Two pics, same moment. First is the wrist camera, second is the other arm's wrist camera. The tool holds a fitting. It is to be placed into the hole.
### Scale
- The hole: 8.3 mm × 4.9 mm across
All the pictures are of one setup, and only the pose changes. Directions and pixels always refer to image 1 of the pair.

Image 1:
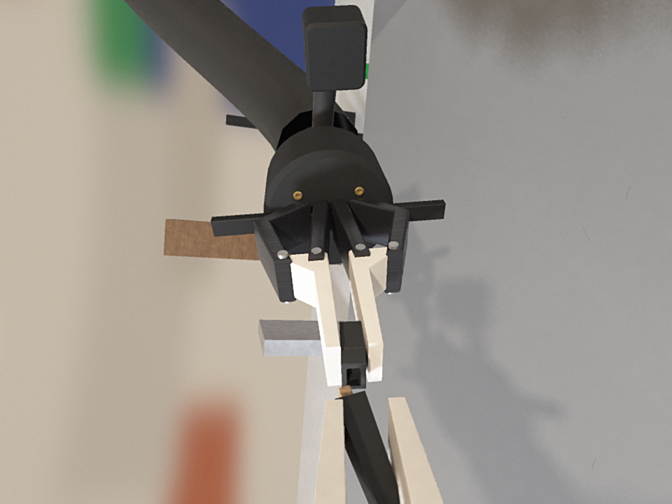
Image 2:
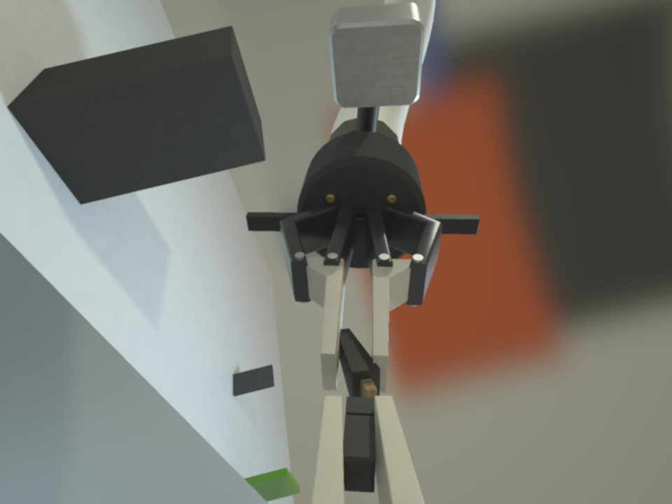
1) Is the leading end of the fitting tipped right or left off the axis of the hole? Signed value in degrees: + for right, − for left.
-16
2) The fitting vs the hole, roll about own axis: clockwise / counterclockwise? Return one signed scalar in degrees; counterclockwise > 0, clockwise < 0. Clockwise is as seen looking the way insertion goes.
0
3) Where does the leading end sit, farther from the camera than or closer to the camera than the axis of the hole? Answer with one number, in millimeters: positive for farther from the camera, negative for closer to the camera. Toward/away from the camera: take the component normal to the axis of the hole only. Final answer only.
0.4
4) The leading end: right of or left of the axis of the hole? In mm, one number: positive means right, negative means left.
-3.5
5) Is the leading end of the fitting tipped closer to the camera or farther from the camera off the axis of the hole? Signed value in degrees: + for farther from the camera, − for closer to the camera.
-5
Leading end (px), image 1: (344, 393)
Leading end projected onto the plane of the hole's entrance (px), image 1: (343, 378)
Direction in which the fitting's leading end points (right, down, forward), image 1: [-0.29, -0.52, 0.81]

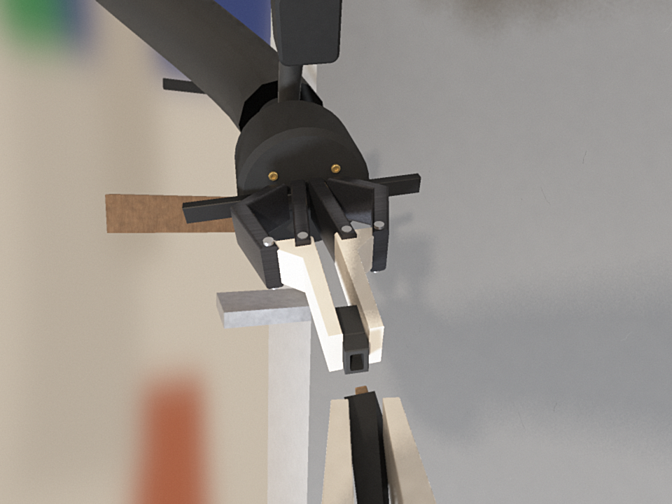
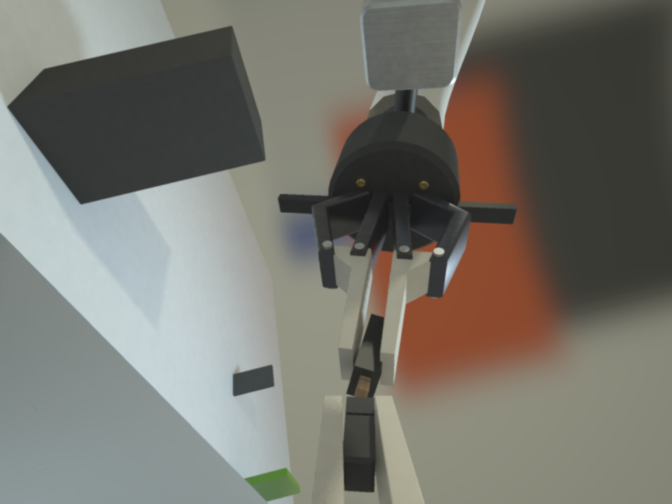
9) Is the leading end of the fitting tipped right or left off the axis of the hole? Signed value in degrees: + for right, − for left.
6
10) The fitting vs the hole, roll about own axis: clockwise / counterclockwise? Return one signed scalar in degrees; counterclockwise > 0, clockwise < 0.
13
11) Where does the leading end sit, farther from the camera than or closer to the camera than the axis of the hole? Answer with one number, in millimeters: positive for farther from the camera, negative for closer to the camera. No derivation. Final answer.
3.2
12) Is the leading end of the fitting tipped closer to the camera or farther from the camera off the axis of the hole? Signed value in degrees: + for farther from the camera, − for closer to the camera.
6
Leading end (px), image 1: (363, 393)
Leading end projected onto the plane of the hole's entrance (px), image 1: (357, 368)
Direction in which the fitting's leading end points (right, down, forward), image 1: [-0.01, -0.48, 0.88]

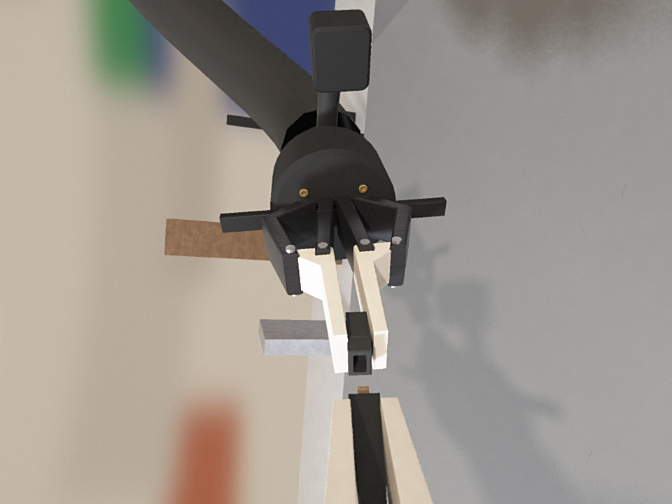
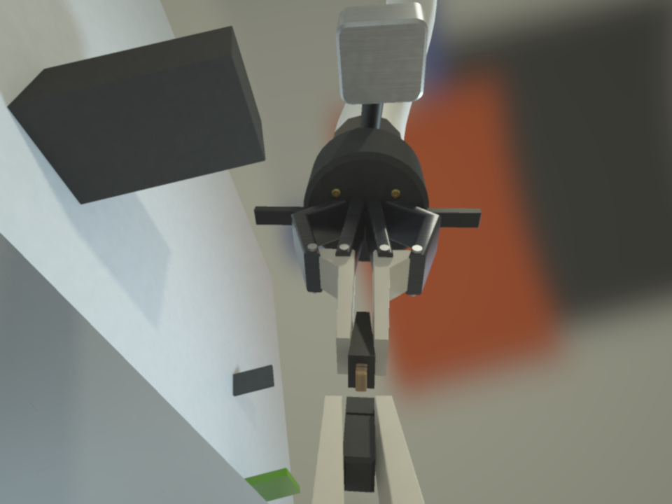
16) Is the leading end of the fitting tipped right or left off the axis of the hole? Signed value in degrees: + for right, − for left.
0
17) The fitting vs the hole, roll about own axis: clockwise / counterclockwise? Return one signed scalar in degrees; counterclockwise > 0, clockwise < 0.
0
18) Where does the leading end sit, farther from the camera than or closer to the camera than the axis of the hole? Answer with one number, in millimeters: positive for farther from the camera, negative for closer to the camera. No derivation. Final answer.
0.0
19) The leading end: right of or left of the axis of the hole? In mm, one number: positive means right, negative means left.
0.0
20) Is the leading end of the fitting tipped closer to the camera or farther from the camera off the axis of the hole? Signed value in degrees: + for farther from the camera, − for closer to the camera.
0
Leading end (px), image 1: (362, 393)
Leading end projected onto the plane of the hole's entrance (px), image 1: (359, 363)
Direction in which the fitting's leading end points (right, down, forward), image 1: [-0.01, -0.48, 0.88]

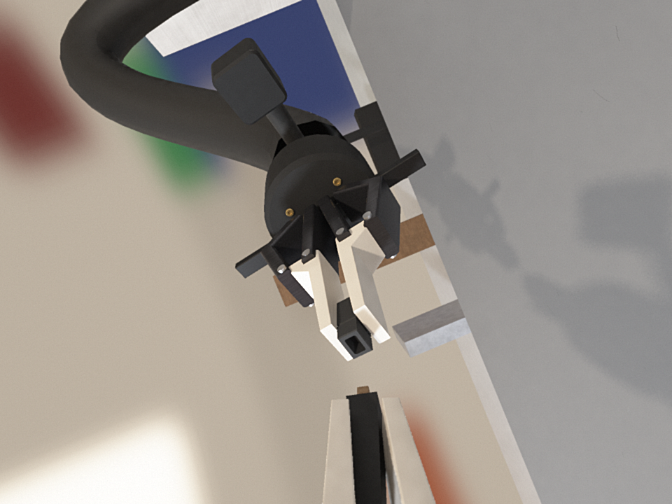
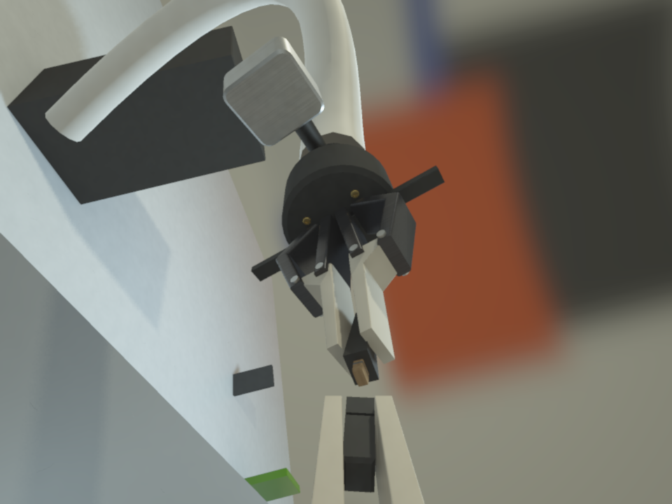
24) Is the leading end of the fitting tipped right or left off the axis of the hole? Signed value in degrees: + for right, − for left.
1
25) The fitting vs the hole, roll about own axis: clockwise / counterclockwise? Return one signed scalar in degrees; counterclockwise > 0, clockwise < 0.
-20
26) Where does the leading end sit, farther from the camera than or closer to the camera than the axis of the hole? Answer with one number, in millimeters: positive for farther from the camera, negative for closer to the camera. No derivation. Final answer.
2.9
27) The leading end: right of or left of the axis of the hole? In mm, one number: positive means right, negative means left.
1.9
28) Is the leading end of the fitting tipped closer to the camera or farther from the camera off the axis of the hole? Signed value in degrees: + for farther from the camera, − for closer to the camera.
-1
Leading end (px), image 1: (364, 393)
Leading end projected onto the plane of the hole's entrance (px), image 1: (360, 350)
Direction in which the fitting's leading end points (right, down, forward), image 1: [0.01, -0.48, 0.88]

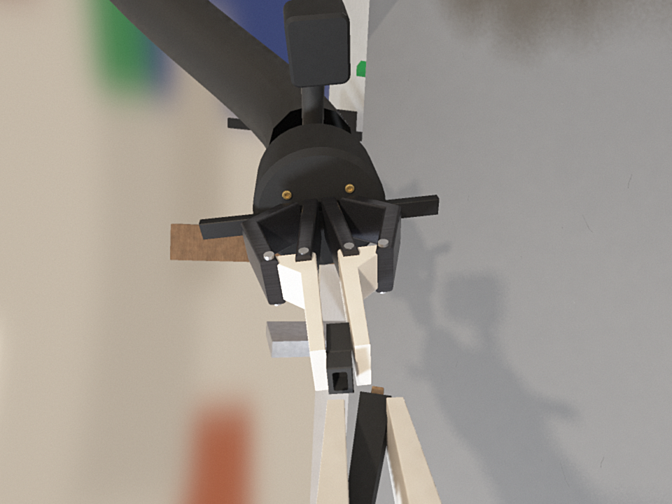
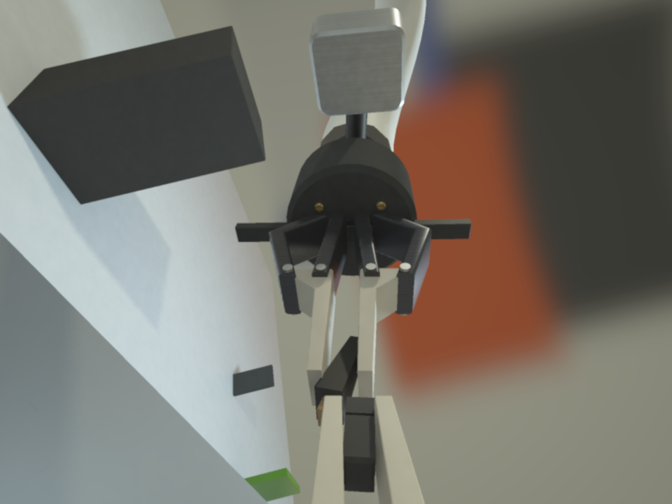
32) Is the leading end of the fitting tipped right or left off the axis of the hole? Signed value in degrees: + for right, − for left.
13
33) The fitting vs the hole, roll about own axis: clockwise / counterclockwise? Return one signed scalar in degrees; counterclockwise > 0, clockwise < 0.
-2
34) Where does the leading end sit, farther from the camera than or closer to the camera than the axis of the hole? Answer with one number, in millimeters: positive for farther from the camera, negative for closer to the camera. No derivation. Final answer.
5.3
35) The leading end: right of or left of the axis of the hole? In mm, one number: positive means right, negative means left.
12.0
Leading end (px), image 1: (377, 394)
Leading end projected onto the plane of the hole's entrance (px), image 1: (377, 390)
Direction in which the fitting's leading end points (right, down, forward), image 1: [0.21, -0.47, 0.85]
